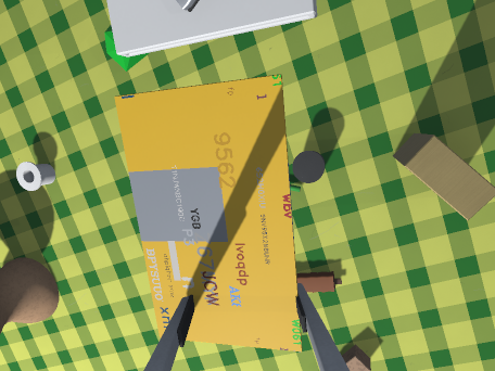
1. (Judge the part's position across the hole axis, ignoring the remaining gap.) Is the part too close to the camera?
No.
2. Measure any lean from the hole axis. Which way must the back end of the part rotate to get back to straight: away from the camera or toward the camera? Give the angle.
Toward the camera, 3°
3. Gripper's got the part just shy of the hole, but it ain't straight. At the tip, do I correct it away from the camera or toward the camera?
Away
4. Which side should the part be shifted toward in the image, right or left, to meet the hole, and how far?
Right, 7.3 mm
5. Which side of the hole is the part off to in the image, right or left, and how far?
Left, 7.3 mm
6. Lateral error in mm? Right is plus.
-7.3 mm
